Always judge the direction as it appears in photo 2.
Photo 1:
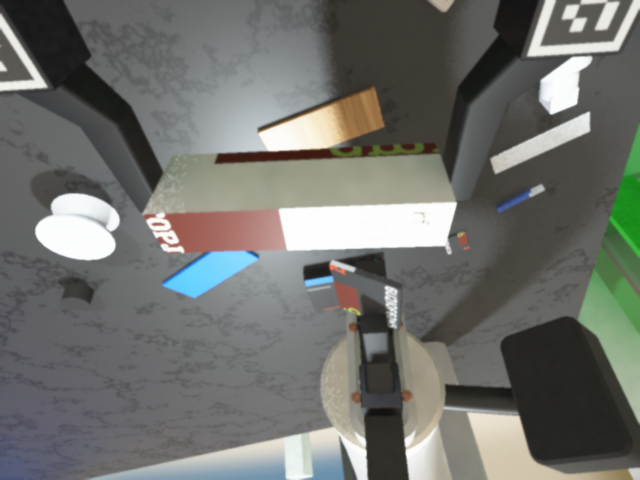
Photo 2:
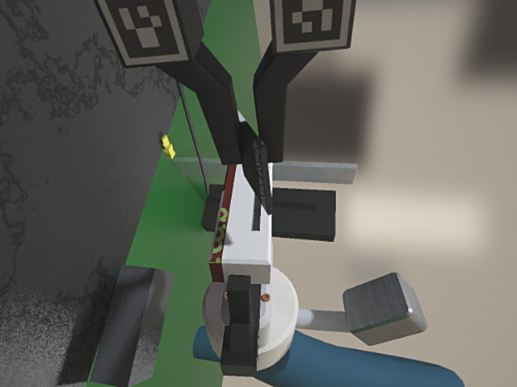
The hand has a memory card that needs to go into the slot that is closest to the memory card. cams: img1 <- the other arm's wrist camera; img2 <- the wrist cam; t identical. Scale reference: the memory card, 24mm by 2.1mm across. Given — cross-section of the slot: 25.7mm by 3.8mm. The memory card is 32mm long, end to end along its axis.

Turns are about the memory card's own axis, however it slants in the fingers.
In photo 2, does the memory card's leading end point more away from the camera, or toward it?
away
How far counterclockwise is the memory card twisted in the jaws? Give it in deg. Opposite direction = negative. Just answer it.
26
